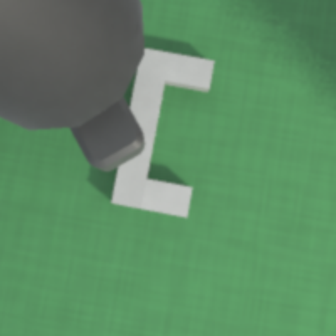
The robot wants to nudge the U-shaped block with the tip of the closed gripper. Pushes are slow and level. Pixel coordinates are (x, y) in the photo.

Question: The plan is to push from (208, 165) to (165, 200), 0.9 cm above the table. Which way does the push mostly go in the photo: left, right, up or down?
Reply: left

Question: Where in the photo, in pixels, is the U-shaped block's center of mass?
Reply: (154, 129)

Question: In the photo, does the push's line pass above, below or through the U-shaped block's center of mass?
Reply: Below it

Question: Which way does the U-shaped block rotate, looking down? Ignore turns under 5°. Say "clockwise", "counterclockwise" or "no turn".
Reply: clockwise
